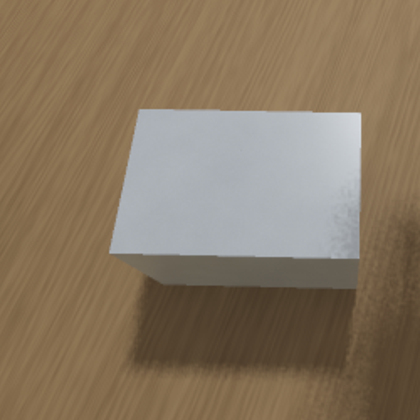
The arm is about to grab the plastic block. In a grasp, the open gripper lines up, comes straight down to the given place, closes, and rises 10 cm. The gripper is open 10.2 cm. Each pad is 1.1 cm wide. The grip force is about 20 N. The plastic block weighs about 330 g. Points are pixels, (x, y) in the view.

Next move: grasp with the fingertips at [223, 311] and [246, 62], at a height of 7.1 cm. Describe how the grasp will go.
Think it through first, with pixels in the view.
Way in: clear.
Between the pads: nothing. They close 0.6 cm short of it.
Answer: The fingers miss it, and close on air.
